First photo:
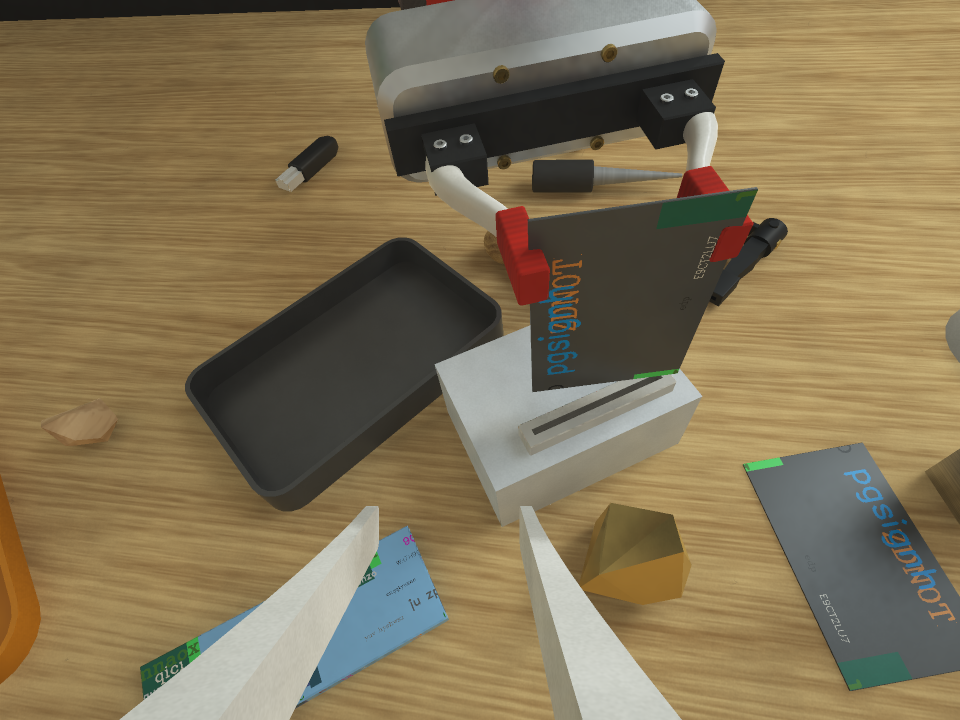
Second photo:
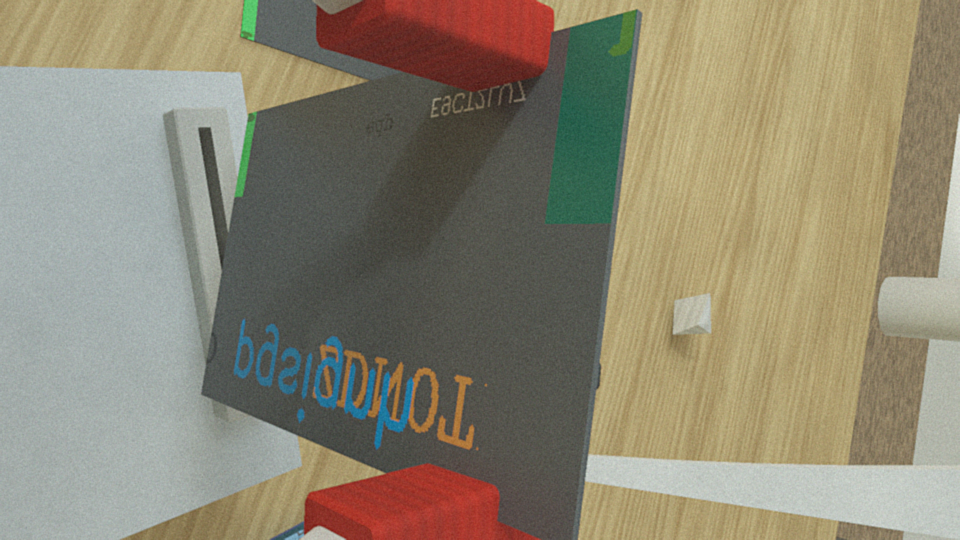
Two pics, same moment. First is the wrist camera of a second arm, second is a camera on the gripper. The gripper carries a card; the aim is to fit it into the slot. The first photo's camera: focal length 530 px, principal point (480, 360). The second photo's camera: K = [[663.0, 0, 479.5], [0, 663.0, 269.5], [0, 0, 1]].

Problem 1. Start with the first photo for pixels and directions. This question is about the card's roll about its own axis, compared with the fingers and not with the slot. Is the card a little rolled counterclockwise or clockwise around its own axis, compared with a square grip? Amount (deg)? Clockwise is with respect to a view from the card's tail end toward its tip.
clockwise, 7.6 degrees

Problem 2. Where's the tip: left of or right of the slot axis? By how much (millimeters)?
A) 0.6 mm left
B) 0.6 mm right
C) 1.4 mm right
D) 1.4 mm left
B

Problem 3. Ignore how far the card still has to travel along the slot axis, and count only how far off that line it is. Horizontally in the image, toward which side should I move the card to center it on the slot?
The left.

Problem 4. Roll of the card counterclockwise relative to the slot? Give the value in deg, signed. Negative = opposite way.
-18.7

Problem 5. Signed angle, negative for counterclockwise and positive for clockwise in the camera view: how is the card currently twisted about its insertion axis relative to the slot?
18.7°

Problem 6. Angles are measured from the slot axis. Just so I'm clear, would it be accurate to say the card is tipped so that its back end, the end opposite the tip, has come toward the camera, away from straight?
Yes

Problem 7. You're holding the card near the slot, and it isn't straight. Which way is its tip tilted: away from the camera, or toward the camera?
away

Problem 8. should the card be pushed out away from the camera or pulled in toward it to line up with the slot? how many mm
pulled in toward the camera, 4.4 mm

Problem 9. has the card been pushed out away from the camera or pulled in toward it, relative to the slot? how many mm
pushed out away from the camera, 4.4 mm
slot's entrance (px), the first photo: (598, 403)
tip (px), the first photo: (604, 382)
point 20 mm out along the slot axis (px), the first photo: (603, 374)
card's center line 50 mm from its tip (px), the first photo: (621, 298)
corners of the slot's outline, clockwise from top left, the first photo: (531, 429), (658, 372), (662, 377), (534, 435)
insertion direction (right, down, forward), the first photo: [0.09, 0.57, 0.82]
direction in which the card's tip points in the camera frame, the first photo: [0.10, 0.52, 0.85]
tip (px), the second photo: (226, 252)
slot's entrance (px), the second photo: (227, 266)
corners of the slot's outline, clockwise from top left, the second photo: (197, 127), (210, 126), (254, 395), (242, 399)
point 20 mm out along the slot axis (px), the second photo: (270, 267)
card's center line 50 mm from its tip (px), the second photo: (386, 260)
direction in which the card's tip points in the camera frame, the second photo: [-0.71, -0.04, 0.71]
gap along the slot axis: 8.5 mm
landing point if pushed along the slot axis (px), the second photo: (210, 252)
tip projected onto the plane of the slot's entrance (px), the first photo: (601, 393)

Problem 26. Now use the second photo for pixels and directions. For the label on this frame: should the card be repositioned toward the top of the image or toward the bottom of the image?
Bottom

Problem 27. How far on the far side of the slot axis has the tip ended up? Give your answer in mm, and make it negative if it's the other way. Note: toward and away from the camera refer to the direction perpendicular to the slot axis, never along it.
-3.5
